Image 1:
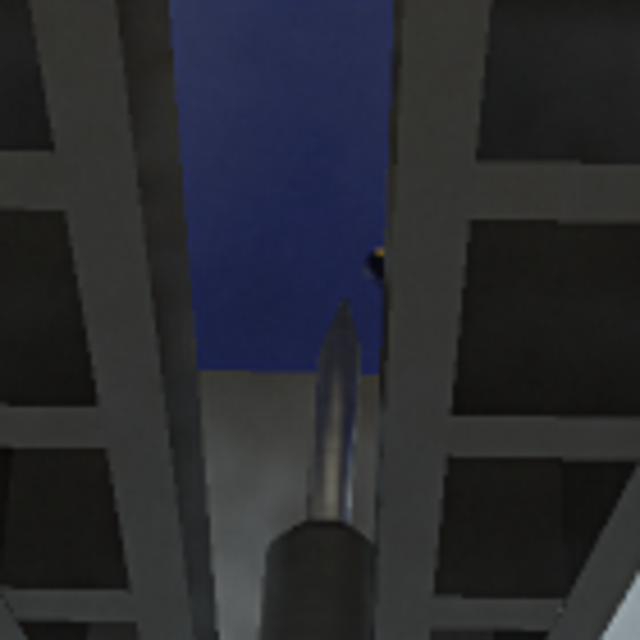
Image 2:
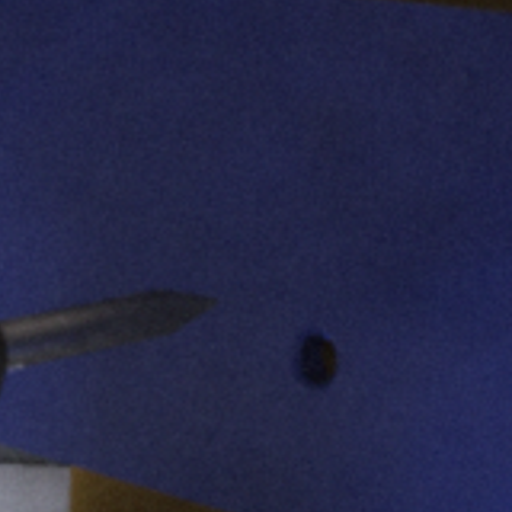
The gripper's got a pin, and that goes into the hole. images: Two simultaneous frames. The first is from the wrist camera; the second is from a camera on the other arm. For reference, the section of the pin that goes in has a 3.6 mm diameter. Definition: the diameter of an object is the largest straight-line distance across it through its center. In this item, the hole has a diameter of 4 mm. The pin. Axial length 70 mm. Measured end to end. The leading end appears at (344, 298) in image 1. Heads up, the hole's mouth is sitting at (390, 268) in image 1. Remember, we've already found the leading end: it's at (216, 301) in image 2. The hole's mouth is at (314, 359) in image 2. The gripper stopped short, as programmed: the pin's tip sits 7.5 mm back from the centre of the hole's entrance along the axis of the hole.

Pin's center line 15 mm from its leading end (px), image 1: (332, 454)
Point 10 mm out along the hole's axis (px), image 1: (389, 360)
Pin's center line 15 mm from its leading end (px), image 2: (65, 332)
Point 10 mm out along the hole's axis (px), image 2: (226, 371)
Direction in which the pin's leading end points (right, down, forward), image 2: [0.70, -0.17, 0.69]
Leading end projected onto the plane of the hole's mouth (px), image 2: (281, 294)
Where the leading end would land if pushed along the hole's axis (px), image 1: (346, 229)

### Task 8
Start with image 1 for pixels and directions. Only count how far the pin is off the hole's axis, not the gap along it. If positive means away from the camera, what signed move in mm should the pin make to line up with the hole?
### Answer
+4.6 mm

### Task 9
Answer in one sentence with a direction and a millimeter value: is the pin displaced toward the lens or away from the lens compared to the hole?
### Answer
It is displaced 4.6 mm toward the lens.

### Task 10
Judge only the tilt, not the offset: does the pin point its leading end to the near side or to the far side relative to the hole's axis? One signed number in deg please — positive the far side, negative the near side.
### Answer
-5

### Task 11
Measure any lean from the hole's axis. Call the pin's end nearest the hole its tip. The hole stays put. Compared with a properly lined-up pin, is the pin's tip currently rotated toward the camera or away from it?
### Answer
The tip is rotated 5° toward the camera.

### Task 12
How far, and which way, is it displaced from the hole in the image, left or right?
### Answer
3.8 mm left

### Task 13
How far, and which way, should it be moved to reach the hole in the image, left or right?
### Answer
3.8 mm right

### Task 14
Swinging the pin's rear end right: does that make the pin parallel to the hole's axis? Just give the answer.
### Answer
Yes

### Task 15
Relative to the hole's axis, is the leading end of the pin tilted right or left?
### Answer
Right
